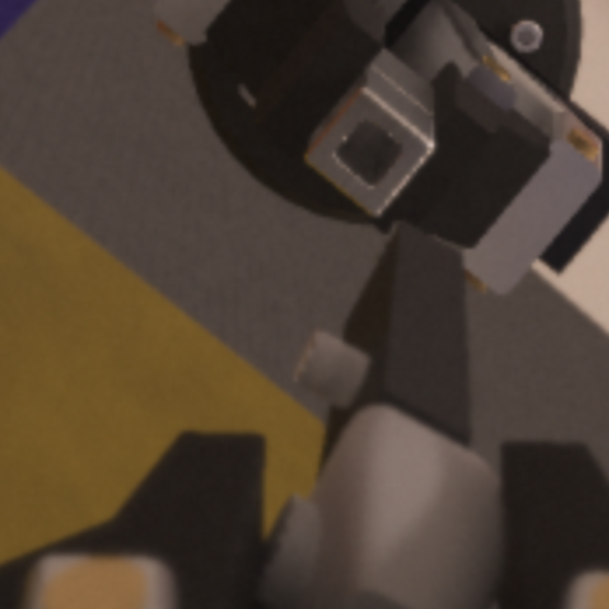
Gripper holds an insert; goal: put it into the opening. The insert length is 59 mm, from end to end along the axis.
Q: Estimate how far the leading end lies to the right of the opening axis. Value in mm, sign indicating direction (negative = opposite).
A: 5.0
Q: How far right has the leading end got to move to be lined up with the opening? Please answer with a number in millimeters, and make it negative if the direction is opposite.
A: -5.0
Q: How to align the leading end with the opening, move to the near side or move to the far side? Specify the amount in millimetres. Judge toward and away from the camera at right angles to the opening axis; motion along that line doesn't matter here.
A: near side, 5.6 mm
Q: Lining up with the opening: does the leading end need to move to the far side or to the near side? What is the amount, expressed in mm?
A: near side, 5.6 mm
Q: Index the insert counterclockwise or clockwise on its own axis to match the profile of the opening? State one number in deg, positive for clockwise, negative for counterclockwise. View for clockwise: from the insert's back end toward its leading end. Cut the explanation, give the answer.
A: 11
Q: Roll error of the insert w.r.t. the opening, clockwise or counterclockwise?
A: counterclockwise
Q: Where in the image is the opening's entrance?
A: [368, 152]
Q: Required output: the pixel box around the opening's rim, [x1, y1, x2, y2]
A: [332, 116, 405, 189]
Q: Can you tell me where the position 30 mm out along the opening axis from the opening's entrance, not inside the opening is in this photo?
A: [350, 263]
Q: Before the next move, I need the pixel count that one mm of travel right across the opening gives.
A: 9.2
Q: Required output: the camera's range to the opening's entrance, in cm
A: 14.1 cm
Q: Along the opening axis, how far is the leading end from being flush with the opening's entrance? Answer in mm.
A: 11.8 mm
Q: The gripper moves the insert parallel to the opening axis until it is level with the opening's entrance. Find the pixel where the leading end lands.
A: [409, 208]
